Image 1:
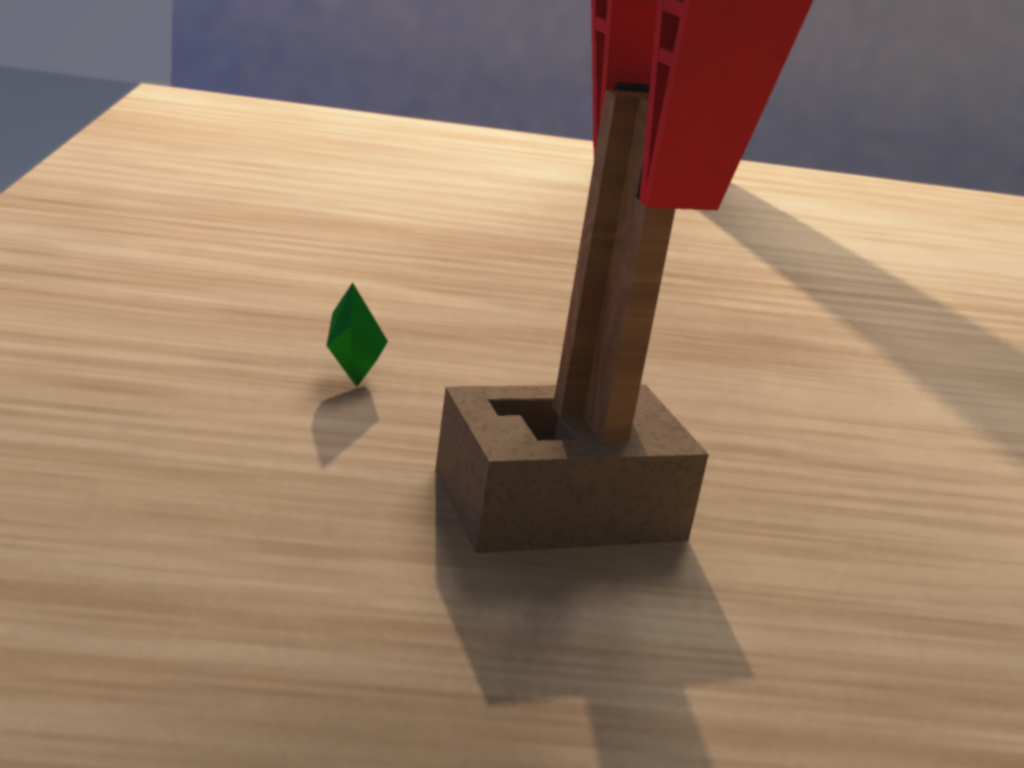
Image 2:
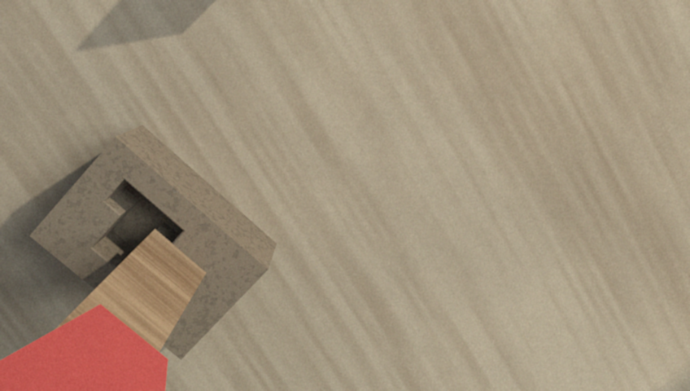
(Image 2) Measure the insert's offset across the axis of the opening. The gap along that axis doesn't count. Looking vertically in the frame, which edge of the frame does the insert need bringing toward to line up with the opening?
The top edge
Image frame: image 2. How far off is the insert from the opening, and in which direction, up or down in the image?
11 mm down
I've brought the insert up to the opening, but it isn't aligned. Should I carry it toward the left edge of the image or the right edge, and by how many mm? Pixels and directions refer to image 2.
The left edge, 7 mm
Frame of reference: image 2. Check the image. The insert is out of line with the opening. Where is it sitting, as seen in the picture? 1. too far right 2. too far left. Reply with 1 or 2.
1
